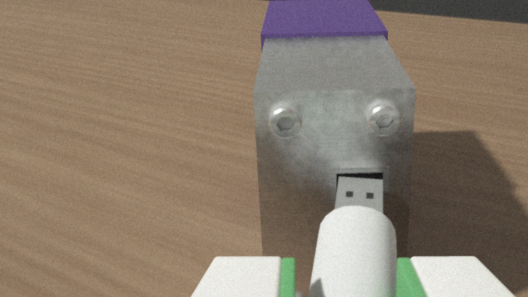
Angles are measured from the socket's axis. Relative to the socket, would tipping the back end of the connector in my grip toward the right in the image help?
Yes

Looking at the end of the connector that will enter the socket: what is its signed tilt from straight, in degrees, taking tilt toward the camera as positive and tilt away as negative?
2°
